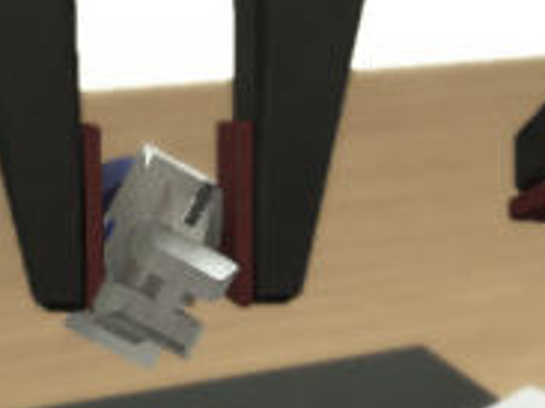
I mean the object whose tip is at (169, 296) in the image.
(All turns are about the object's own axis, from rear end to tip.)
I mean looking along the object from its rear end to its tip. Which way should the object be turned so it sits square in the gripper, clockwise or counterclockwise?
clockwise

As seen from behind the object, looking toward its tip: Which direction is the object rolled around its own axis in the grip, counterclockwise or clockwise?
counterclockwise

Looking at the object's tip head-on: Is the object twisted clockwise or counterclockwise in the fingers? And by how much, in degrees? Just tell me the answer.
29 deg clockwise
